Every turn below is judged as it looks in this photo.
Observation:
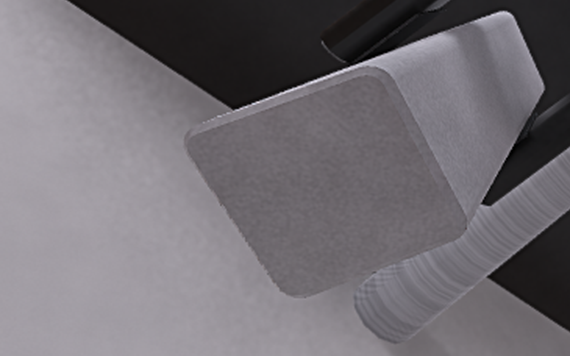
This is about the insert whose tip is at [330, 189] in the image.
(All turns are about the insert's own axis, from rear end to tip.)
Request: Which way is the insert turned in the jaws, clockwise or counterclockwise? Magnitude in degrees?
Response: Clockwise, 17°
